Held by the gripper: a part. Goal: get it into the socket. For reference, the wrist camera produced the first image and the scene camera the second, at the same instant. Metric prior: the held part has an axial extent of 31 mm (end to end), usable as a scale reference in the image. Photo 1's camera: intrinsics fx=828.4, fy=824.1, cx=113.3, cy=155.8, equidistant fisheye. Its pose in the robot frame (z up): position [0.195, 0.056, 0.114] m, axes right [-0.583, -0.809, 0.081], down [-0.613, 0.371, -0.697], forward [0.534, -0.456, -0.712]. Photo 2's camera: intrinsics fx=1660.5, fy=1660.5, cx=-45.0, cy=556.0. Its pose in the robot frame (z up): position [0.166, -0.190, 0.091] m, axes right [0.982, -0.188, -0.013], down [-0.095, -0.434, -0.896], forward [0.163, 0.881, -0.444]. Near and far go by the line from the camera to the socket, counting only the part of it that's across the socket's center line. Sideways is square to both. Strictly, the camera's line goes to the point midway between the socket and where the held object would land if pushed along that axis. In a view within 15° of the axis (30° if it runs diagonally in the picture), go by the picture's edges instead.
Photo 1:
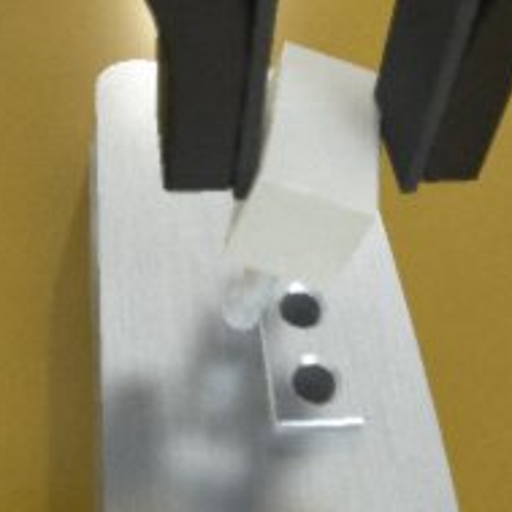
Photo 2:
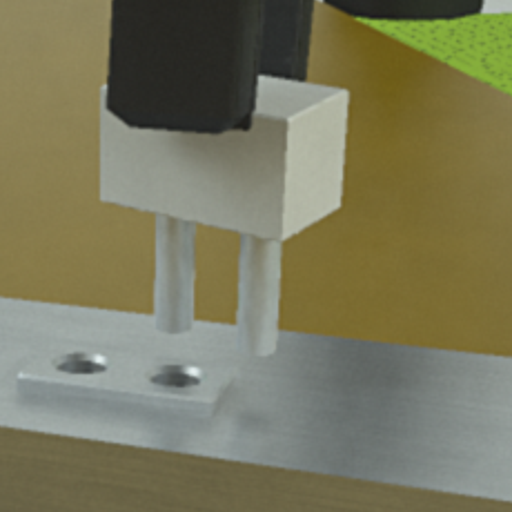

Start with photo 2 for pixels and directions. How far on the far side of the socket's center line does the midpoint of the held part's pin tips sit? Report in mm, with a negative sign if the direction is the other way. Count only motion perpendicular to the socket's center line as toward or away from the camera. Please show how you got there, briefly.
Photo 2: bottom at (214, 337), socket at (128, 369)
Photo 1: bottom at (247, 281), socket at (308, 342)
Let g be the gap along the axis, d the offset away from photo 2's camera, and s the offset to the right in photo 2
s ≈ 10.3 mm
In photo 2 it looks 4.2 mm out along the axis: 0.94 g + 0.34 d - 0.01 s = 4.2
In photo 1 it looks 3.8 mm out along the axis: 0.59 g - 0.6 d + 0.54 s = 3.8
Solving: g = 2.6 mm, d = 5.5 mm
So: 5.5
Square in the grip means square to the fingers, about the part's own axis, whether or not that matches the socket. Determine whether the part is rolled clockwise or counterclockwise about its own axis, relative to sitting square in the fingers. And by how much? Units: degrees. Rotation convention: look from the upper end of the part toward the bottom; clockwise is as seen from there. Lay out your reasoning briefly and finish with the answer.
Across its bottom, its midline runs from (159, 322) to (272, 352)
Square in the fingers, that would run from (150, 329) to (280, 345)
So it's rolled about 17° clockwise
So: clockwise, 17°
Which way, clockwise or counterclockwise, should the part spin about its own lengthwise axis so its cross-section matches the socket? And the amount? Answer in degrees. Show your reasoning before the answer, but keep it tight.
Across its bottom, its midline runs from (159, 322) to (272, 352)
Matched to the socket, that would run from (150, 329) to (280, 345)
So it's rolled about 17° clockwise
So: counterclockwise, 17°
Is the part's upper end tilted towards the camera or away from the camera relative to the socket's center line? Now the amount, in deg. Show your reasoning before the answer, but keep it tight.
If it were straight, the part would be seen about 71° from end-on
It's seen about 66° from end-on
Its upper end leans 71 - 66 = 5° towards the camera, so its bottom points away from the camera
So: towards, 5°
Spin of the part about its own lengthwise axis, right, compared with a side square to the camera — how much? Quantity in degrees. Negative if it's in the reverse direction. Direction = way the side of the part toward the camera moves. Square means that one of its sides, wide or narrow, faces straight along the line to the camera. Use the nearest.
-32
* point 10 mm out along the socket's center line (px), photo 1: (328, 301)
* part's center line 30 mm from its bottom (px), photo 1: (325, 125)
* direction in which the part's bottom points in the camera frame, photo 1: [-0.18, 0.69, 0.70]
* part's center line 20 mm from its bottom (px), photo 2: (219, 180)
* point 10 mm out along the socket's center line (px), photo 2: (131, 290)
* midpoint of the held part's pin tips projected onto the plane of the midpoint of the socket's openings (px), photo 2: (213, 357)
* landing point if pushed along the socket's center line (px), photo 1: (243, 292)
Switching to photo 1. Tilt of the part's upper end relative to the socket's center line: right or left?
right
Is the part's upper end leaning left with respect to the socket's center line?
no
